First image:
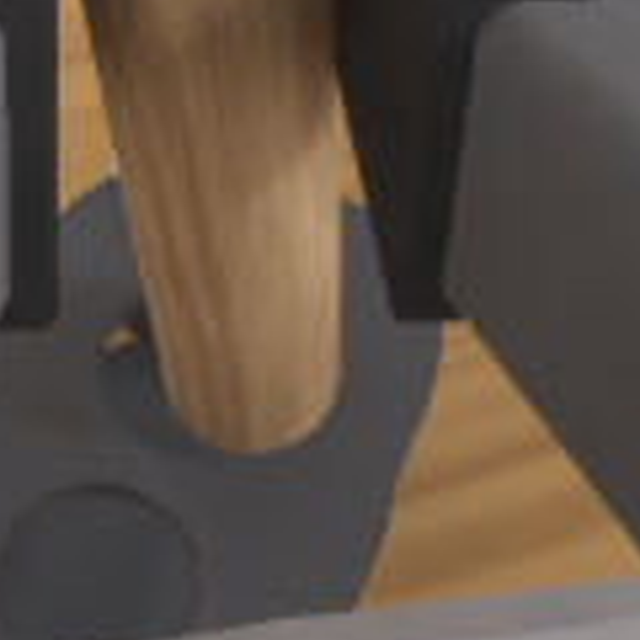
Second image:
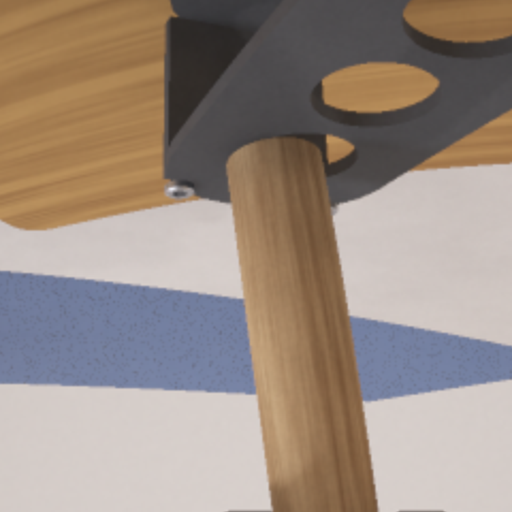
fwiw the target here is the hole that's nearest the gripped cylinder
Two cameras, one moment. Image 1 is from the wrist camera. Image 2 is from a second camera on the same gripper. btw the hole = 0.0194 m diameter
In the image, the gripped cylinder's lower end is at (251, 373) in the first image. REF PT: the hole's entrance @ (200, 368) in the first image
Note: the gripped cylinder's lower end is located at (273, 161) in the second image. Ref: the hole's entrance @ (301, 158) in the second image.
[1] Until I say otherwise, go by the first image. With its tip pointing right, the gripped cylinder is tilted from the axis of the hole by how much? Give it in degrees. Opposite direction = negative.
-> +5

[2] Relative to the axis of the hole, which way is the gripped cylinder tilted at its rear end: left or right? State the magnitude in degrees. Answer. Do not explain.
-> 5° left

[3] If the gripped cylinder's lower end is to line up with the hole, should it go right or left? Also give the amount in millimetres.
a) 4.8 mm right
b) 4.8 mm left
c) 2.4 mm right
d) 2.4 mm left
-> b

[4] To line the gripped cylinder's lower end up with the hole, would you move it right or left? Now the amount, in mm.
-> 4.8 mm left

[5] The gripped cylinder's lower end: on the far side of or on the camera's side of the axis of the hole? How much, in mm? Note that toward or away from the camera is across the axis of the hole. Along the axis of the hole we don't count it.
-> 0.6 mm to the camera's side

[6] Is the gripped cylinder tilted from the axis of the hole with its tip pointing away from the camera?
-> Yes

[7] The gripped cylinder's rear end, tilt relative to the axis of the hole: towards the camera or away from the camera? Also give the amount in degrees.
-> 4° towards
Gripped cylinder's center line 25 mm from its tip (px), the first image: (239, 263)
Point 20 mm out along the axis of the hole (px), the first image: (207, 269)
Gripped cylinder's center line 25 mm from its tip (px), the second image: (294, 297)
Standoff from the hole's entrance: 1.0 mm
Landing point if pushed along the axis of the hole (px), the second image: (273, 156)
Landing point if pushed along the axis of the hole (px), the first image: (251, 378)

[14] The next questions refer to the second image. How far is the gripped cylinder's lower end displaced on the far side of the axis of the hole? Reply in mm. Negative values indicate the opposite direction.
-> -1.4
